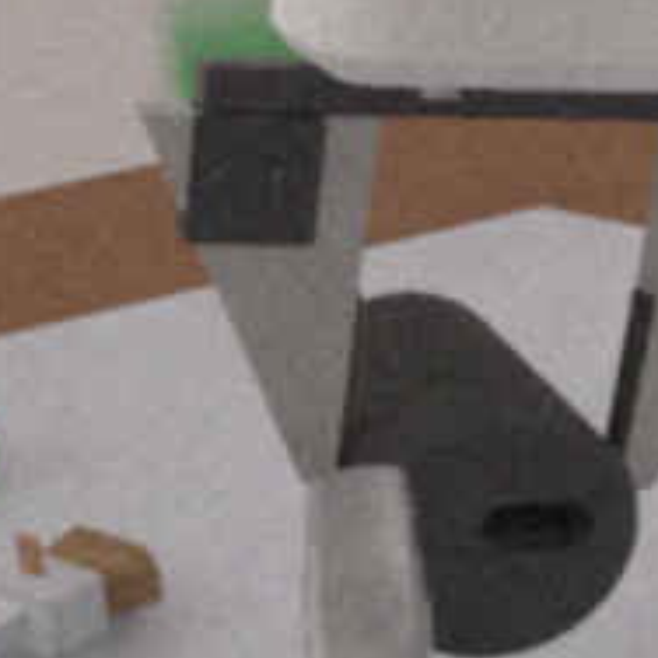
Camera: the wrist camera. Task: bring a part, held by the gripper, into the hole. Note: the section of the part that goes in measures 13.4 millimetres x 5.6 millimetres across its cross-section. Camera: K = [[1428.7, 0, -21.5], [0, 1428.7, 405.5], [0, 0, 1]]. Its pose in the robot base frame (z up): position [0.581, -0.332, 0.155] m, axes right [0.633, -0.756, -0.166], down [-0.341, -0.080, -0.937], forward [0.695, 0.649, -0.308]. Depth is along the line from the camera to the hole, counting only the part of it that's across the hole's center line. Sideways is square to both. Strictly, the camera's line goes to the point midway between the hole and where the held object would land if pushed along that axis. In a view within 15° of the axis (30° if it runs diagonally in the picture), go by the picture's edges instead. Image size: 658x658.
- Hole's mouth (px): (537, 528)
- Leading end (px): (357, 479)
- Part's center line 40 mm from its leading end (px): (366, 635)
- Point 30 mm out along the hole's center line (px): (631, 646)
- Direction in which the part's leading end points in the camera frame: [0.22, -0.36, 0.91]
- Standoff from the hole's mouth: 1.5 mm
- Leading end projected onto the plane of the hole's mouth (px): (354, 474)
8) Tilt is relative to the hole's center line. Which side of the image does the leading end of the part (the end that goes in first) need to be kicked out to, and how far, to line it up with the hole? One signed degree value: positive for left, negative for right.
10°
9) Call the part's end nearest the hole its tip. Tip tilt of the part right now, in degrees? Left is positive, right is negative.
-10°
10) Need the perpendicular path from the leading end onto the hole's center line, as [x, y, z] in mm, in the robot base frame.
[15.4, -17.8, -11.8]
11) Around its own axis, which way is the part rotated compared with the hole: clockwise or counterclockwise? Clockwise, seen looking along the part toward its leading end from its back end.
Counterclockwise
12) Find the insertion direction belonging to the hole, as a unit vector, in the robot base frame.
[0.78, 0.63, 0.06]
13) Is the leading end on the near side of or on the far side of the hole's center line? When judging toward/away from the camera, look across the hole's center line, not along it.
Near side
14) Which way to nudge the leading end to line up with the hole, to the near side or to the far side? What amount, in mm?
Far side, 21.3 mm
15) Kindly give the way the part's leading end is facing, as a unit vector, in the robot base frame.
[0.89, 0.45, 0.03]
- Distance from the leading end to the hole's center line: 26.4 mm
